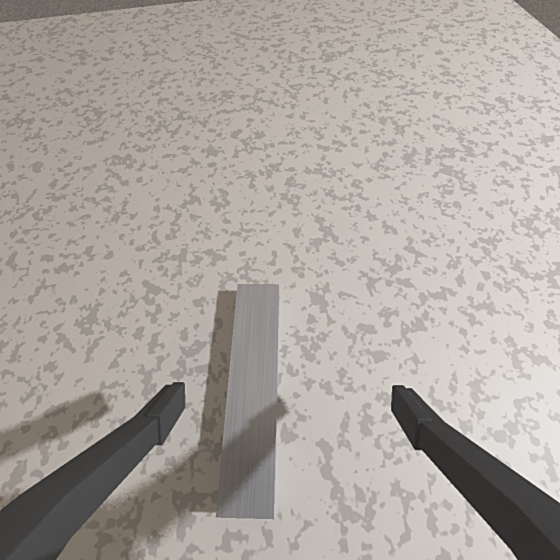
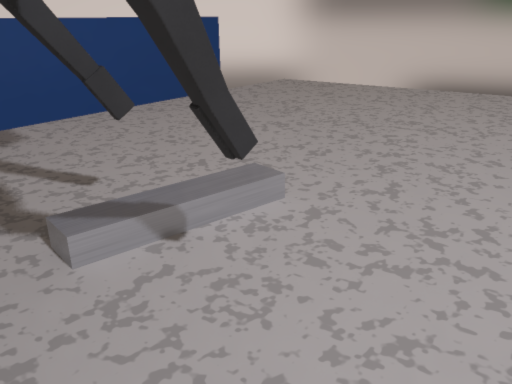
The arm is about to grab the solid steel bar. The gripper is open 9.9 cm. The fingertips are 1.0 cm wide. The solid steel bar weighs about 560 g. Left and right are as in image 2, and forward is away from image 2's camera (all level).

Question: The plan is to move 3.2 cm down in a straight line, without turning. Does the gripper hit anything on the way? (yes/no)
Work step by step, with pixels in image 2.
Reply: Path of the gripper's tip: (172, 126) to (177, 188)
Height above the table: 6.1 cm to 2.9 cm
Nothing is in the way.
Answer: no
